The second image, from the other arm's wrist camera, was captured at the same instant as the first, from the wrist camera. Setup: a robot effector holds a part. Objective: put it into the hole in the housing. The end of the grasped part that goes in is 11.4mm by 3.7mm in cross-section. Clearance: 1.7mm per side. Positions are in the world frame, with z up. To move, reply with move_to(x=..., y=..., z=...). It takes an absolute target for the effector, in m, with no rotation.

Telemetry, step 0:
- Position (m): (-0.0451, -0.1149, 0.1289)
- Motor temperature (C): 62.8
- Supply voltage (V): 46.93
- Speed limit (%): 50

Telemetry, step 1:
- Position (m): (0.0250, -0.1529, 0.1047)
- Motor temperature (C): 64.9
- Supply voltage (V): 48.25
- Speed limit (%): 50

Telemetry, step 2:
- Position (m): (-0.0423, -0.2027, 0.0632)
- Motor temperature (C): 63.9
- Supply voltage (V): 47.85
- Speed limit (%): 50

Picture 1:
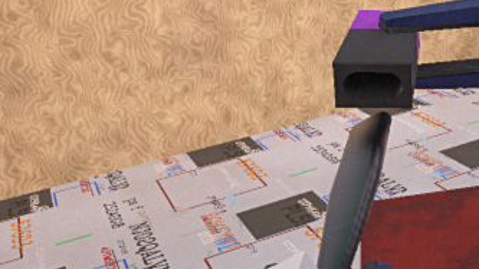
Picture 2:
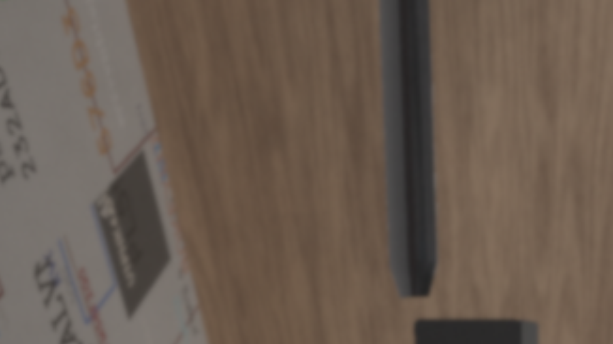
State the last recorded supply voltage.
47.85 V

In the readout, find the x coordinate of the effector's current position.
-0.0423

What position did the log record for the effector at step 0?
(-0.0451, -0.1149, 0.1289)
